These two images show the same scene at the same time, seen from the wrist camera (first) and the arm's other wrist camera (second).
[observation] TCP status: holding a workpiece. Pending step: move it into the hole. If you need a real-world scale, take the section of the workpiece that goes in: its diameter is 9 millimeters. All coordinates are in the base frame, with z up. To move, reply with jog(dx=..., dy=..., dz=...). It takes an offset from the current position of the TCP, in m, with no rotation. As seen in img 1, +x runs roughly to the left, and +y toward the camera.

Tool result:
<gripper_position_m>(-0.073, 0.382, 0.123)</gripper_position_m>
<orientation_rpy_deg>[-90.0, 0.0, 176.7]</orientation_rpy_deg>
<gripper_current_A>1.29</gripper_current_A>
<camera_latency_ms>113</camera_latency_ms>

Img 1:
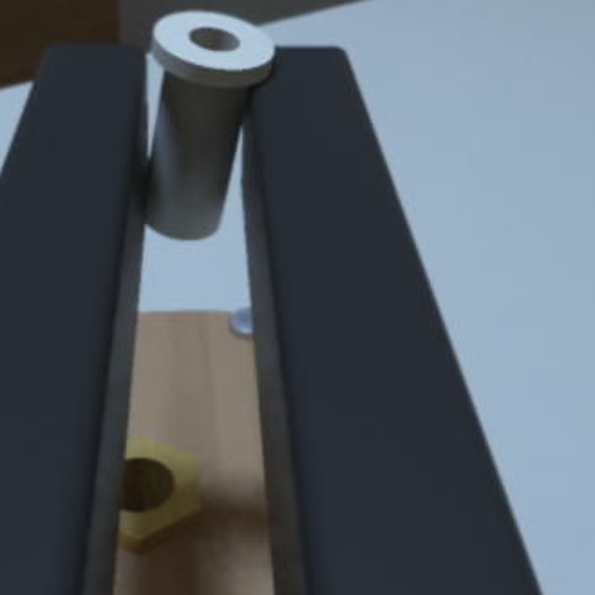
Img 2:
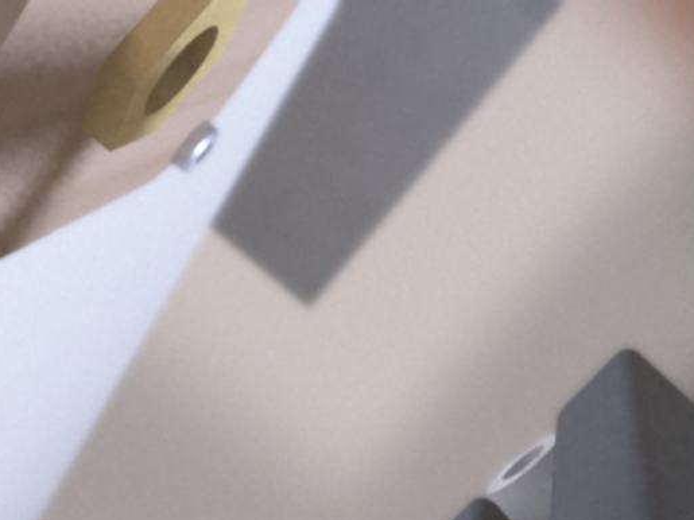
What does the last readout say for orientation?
[-90.0, 0.0, 176.7]
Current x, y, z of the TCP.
(-0.073, 0.382, 0.123)
